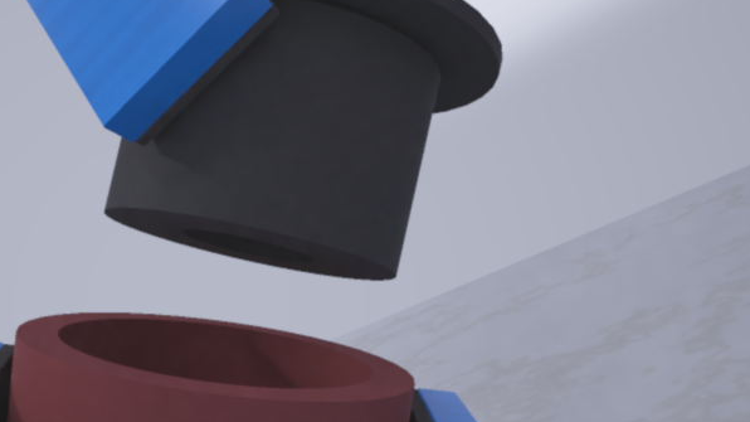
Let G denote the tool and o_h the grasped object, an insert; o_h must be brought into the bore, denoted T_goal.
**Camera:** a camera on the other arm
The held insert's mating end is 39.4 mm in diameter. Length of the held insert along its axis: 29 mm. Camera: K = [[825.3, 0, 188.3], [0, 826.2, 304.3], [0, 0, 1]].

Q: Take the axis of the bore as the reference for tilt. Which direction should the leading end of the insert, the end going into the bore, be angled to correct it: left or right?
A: right
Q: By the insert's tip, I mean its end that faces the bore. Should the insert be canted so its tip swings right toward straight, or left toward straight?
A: Right
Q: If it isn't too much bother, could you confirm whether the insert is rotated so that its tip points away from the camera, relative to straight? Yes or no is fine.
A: No
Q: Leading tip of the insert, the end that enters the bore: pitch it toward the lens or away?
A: Away
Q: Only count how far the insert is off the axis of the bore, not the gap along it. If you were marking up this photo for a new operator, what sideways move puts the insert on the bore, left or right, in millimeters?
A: Left, 2.7 mm
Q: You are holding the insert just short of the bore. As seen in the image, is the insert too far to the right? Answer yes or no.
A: Yes
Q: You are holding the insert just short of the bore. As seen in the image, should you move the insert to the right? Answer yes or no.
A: No
